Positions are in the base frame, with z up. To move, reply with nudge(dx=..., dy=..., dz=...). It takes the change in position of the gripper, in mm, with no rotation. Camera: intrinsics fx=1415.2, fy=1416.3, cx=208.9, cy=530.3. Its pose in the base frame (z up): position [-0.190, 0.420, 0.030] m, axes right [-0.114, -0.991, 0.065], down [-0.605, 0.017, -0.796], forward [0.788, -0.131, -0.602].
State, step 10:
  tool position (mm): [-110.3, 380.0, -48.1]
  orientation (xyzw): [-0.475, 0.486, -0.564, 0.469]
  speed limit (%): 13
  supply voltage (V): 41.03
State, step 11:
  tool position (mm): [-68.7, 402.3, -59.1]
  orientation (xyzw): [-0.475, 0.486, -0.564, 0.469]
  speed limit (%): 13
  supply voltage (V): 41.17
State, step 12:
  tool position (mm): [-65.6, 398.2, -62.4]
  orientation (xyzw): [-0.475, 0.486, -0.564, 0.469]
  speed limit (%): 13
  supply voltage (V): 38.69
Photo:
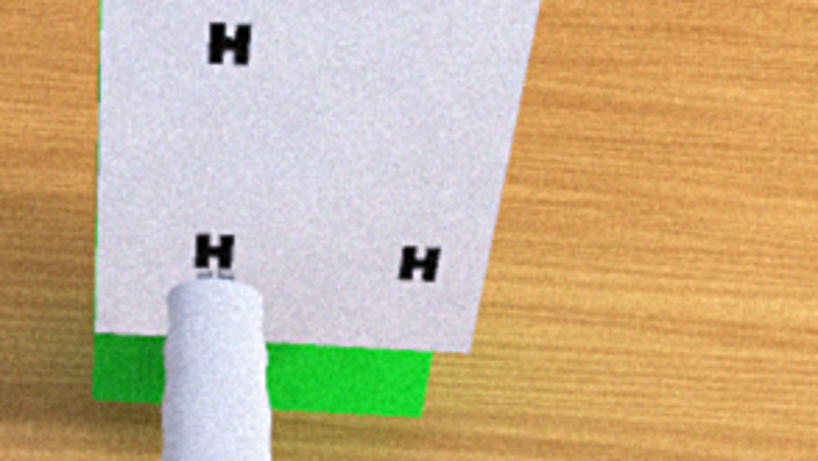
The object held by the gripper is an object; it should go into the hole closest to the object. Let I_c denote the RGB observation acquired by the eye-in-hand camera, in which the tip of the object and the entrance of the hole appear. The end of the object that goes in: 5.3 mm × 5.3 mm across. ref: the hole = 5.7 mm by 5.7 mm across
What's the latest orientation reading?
[-0.475, 0.486, -0.564, 0.469]
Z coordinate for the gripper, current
-62.4 mm
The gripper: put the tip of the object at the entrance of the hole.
nudge(dx=8.7, dy=-1.0, dz=0.0)
